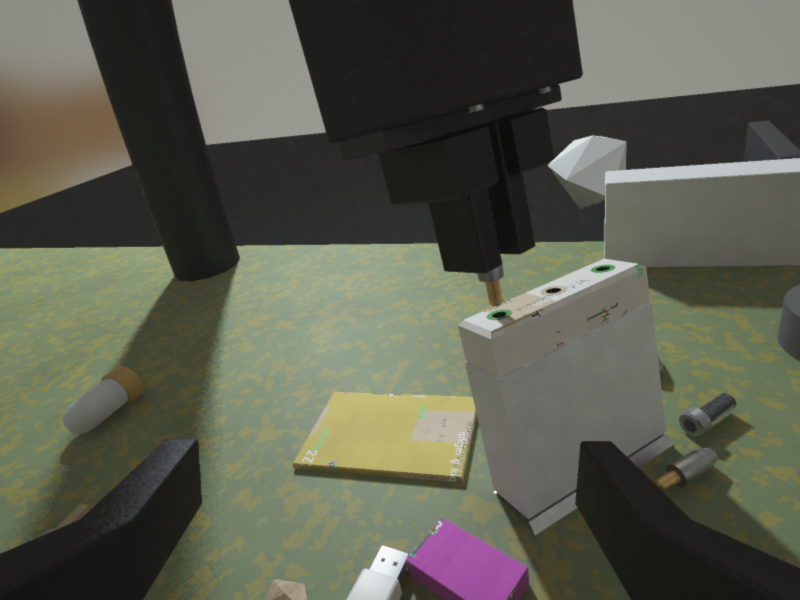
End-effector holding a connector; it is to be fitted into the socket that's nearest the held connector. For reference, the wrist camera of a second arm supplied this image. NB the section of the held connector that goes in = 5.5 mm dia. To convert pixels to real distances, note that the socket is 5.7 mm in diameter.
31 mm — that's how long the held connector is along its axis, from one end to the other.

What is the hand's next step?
It's lined up and straight, so guide it straight in.
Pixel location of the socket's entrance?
(499, 314)
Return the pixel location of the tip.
(497, 304)
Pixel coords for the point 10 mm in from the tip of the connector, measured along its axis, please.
(492, 279)
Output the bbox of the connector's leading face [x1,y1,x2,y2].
[492, 302, 502, 306]
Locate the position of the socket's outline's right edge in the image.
(506, 313)
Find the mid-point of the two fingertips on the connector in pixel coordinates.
(490, 258)
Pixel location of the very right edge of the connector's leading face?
(502, 303)
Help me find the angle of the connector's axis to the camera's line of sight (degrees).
69°
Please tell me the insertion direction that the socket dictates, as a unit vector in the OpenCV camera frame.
[0.24, 0.92, 0.30]
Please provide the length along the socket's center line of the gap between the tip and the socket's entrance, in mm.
4 mm
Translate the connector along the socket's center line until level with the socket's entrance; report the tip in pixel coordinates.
(499, 314)
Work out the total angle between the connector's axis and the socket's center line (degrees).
0°
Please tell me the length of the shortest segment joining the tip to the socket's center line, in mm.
0 mm
